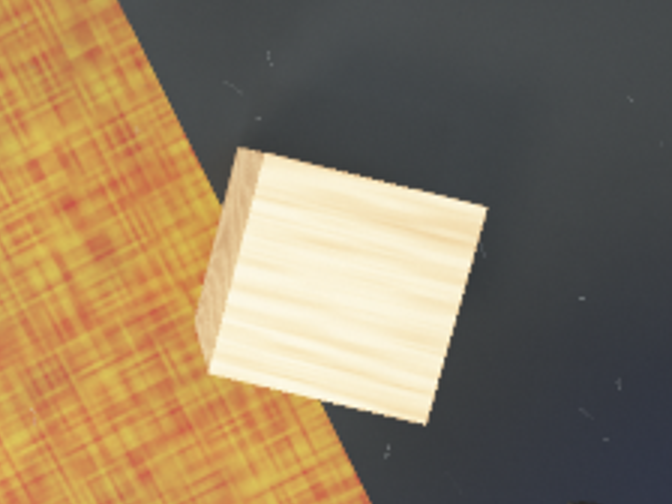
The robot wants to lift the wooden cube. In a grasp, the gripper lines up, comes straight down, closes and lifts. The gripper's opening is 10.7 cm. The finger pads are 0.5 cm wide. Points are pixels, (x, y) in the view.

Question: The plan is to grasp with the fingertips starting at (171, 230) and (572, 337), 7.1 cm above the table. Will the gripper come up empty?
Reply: Yes.
